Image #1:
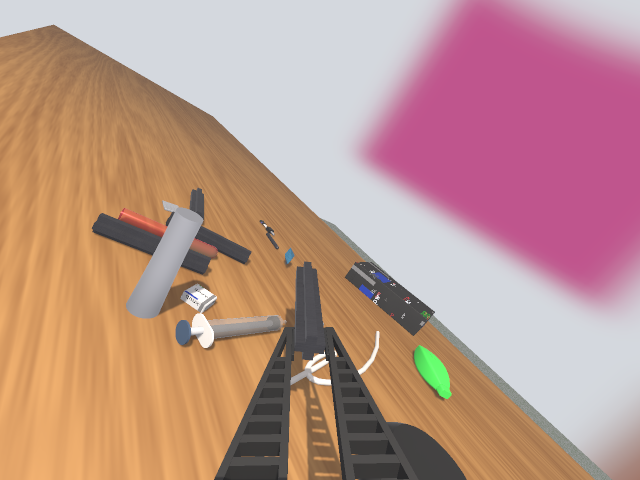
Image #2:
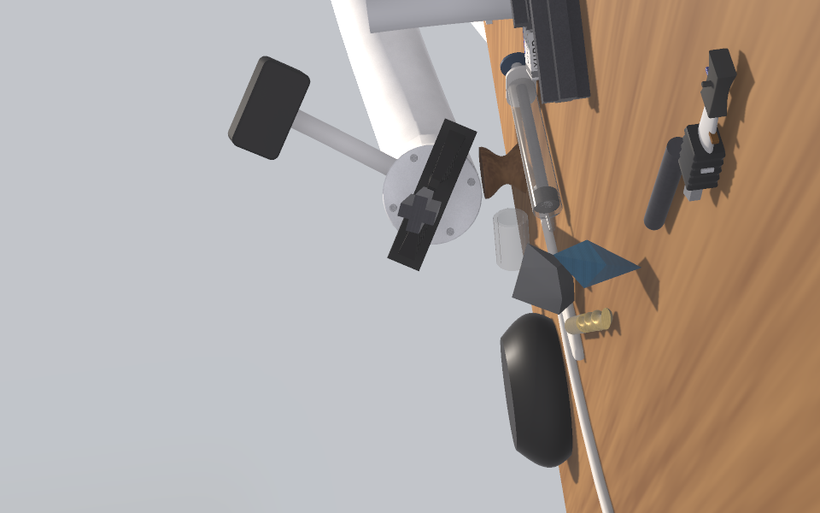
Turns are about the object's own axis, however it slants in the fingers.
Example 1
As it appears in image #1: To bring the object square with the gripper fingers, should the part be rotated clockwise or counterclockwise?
counterclockwise
